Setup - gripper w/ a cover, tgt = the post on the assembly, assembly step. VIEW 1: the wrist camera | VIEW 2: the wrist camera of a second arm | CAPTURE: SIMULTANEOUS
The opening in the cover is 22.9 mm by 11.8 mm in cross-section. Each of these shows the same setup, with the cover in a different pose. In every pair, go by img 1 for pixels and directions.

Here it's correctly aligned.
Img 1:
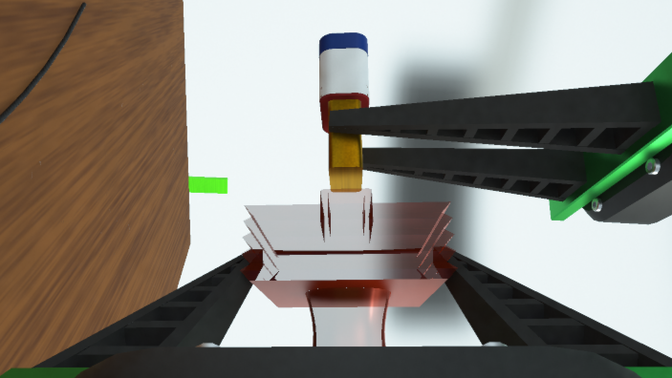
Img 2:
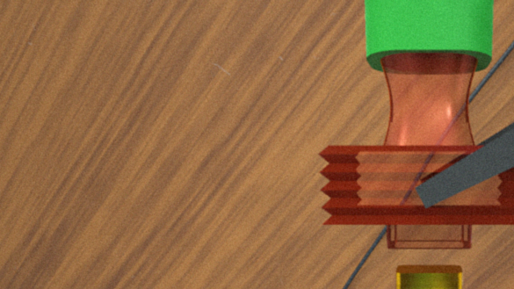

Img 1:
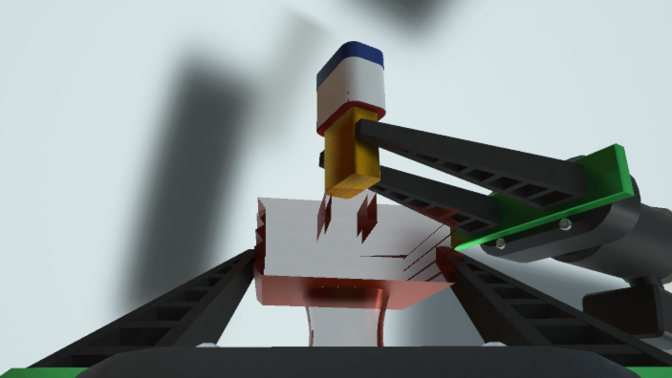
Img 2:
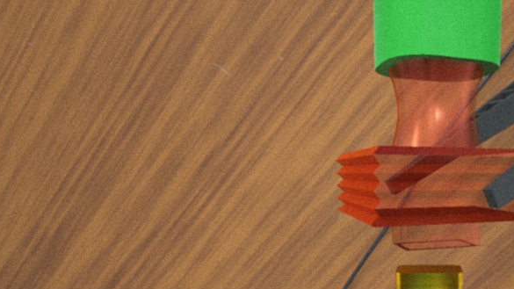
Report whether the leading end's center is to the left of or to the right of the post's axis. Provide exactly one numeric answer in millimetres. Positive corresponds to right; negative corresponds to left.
-2.4
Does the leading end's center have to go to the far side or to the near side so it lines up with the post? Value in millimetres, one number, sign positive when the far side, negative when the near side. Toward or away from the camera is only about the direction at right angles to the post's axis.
4.1
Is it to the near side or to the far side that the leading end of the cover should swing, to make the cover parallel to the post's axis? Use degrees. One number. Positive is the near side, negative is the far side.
1
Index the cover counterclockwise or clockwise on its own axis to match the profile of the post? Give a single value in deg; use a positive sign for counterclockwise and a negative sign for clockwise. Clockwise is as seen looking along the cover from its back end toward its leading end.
-21
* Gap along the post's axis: 7.7 mm
